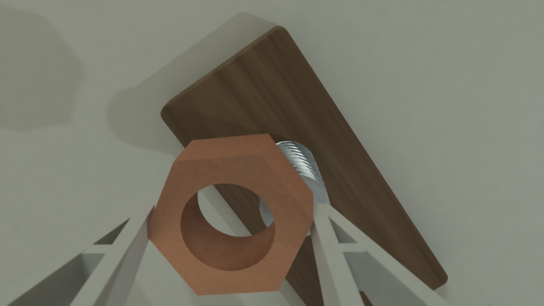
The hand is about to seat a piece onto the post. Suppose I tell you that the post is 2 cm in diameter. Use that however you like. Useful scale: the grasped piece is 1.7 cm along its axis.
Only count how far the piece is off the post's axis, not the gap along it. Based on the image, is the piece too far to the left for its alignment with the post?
Yes
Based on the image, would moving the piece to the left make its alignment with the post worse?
Yes
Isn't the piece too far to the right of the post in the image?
No
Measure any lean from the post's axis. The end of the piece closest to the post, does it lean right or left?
It leans right.
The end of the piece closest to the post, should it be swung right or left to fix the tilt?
It should be swung left.
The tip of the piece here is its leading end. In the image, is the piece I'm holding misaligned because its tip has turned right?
Yes
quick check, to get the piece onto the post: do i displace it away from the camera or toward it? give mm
away from the camera, 9.0 mm
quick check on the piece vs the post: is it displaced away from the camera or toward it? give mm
toward the camera, 9.0 mm
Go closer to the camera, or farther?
Farther.
